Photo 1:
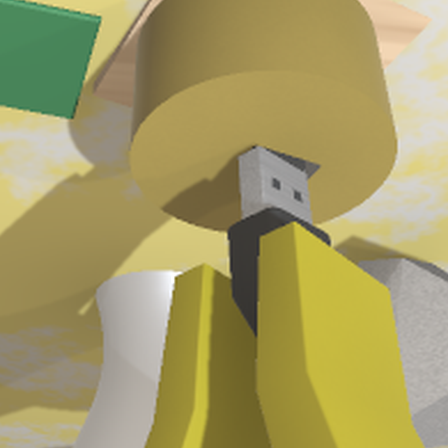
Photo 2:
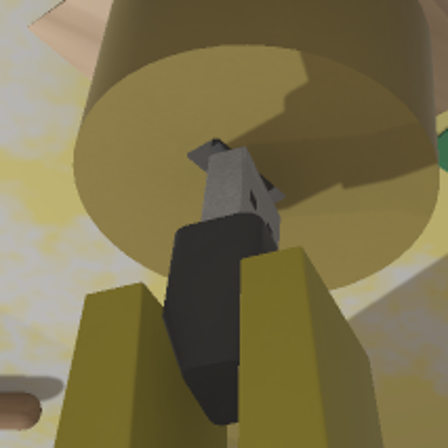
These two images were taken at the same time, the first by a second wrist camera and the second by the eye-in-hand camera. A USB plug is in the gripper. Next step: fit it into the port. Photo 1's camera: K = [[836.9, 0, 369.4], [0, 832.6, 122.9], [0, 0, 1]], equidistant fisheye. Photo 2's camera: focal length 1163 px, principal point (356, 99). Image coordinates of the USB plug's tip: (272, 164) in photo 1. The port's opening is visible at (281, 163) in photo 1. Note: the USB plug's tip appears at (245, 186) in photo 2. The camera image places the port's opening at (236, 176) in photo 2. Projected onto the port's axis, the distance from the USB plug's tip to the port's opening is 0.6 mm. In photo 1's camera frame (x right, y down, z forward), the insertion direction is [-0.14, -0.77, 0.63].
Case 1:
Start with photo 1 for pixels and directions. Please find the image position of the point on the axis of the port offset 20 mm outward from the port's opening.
(291, 272)

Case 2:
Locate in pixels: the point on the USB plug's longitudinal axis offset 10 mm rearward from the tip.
(278, 219)

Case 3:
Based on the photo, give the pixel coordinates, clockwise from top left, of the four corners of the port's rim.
(255, 144), (322, 165), (306, 181), (239, 161)

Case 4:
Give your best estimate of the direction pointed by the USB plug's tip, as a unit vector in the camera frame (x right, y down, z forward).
[-0.14, -0.81, 0.56]

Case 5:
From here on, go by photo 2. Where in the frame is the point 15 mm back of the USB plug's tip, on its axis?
(236, 282)

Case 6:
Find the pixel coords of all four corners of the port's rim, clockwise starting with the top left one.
(184, 154), (216, 136), (286, 196), (255, 213)

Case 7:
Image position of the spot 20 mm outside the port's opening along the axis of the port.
(220, 316)

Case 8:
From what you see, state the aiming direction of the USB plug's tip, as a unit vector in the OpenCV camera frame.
[-0.01, -0.62, 0.78]

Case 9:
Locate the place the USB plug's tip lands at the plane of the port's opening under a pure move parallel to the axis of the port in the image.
(246, 182)

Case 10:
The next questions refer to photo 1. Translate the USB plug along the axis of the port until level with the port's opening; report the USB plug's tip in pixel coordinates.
(272, 161)

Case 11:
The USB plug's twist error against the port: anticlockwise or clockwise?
The twist error is clockwise.

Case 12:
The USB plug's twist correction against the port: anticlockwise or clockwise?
The twist correction is anticlockwise.

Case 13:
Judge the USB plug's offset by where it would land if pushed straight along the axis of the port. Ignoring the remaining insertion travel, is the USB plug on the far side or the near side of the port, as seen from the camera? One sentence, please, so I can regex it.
It is on the near side.

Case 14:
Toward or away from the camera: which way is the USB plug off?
Toward the camera

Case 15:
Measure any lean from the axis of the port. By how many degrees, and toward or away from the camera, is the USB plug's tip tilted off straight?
4 degrees, toward the camera.

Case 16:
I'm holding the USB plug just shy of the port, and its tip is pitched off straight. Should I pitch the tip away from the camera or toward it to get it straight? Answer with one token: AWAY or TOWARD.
AWAY
